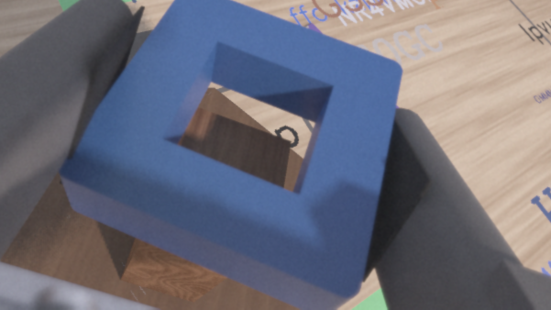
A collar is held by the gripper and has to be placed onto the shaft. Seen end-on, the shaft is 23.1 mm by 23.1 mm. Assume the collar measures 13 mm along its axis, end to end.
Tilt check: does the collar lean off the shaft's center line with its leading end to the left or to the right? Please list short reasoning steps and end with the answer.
Leading end at (243, 147)
10 mm back along its center line: (251, 120)
If it were straight, that would be at (260, 123)
The difference has a component of 9.3 px to the left
At about 5.31 px/mm, that's 9.3 / 5.31 = 1.8 mm
Its top leans asin(1.8 / 10) = 10° that way, so its leading end points to the right
Final answer: right
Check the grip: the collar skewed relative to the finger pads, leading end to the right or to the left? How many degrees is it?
10° right
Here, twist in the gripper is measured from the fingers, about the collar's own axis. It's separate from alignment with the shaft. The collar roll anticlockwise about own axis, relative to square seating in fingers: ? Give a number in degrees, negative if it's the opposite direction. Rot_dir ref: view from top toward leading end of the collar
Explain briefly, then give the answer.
Across its leading end, its midline runs from (133, 102) to (358, 193)
Square in the fingers, that would run from (125, 117) to (361, 177)
So it's rolled about 9° clockwise
Final answer: -9
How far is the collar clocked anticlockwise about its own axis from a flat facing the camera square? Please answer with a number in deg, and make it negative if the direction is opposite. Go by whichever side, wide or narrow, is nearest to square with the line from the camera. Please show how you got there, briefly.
Across its leading end, its midline runs from (133, 102) to (358, 193)
Square to the camera, that would run from (128, 111) to (360, 183)
So it's rolled about 6° clockwise
Final answer: -6
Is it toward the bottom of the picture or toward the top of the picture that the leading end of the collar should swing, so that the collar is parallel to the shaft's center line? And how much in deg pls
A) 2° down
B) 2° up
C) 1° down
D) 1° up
B
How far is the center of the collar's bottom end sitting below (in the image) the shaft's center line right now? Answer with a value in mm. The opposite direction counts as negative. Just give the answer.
-2.1
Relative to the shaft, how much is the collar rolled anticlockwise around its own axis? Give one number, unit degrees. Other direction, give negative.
-9
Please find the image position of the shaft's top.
(232, 170)
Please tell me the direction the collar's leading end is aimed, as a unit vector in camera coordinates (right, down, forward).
[-0.15, 0.60, 0.79]
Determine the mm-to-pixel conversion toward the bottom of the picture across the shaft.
4.6
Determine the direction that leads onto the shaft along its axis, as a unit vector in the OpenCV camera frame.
[-0.32, 0.54, 0.78]
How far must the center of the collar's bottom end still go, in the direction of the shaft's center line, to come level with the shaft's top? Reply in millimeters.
6.6 mm
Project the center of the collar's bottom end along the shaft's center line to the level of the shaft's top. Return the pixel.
(233, 160)
